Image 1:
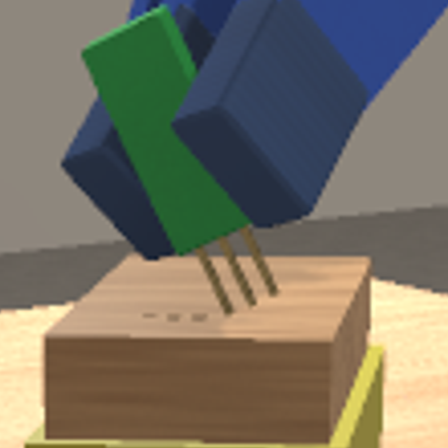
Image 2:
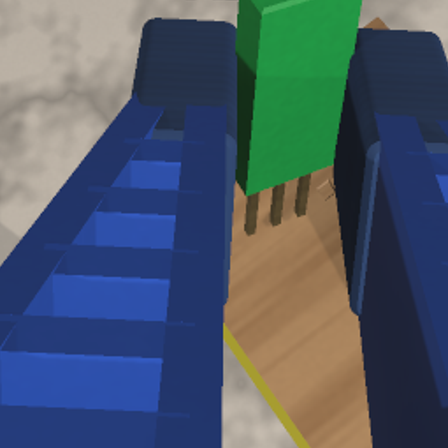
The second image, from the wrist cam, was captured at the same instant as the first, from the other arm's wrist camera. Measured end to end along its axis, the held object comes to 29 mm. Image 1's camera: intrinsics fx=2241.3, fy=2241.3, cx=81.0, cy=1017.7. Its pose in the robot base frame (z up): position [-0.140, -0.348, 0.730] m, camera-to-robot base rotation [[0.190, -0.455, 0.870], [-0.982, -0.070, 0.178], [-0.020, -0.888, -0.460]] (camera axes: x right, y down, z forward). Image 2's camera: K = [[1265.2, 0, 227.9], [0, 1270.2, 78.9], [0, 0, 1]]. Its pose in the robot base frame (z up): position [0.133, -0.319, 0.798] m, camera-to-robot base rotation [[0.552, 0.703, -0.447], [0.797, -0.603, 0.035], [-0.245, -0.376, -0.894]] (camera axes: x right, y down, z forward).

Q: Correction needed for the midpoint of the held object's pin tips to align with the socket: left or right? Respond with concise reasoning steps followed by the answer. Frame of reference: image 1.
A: Lower end at [253, 304], socket at [174, 317]
Gap along the axis ≈ 1.4 mm
Pushed straight in, it lands at [252, 318]
Its miss has a component of 78.9 px right
Scale that way ≈ 9.85 px/mm
Offset = 78.9 / 9.85 = 8.0 mm
Answer: Left
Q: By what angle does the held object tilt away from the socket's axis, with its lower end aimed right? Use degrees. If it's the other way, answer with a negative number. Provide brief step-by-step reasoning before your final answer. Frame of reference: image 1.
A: Lower end at [253, 304]
20 mm back along its center line: [164, 117]
If it were straight, that would be at [256, 91]
The difference has a component of 91.1 px left
At about 10.33 px/mm, that's 91.1 / 10.33 = 8.8 mm
Its top leans asin(8.8 / 20) = 26° that way, so its lower end points right
Answer: 26
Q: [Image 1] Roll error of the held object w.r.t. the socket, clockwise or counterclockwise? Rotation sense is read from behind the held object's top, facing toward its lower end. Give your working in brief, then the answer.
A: Across its lower end, its midline runs from [227, 315] to [278, 293]
Matched to the socket, that would run from [227, 317] to [279, 292]
So it's rolled about 6° clockwise
Answer: Clockwise
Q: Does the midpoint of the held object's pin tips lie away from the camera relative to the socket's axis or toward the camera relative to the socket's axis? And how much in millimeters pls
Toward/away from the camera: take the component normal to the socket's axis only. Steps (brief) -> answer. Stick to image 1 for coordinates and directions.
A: Image 1: lower end at [253, 304], socket at [174, 317]
Image 2: lower end at [274, 222], socket at [349, 172]
Let g be the gap along the axis, d the offset away from image 1's camera, and s the offset to the right in image 1
s ≈ 8.0 mm
In image 1 it looks 1.1 mm out along the axis: 0.98 g + 0.17 d = 1.1
In image 2 it looks -0.9 mm out along the axis: 0.35 g - 0.89 d - 0.3 s = -0.9
Solving: g = 1.3 mm, d = -1.2 mm
Answer: 1.2 mm toward
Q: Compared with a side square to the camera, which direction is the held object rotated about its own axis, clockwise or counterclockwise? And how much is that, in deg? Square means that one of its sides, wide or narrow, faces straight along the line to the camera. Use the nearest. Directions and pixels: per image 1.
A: Hard to tell from this view: somewhere between 40° clockwise and 6° clockwise. A closer look or another angle would help.
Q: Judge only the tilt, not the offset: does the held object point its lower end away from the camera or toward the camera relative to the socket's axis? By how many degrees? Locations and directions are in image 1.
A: 5° away
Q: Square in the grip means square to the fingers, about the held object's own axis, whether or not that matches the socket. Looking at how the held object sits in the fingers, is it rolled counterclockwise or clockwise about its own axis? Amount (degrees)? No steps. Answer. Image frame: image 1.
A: 28° counterclockwise
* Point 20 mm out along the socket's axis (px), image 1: [173, 106]
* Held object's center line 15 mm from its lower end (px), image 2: [288, 109]
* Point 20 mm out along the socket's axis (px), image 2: [307, 92]
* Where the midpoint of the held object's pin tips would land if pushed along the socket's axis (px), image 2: [278, 226]
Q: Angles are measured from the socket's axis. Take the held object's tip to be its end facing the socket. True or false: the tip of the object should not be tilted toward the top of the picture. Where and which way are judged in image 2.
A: False
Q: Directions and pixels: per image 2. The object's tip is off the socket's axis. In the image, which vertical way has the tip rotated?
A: Down
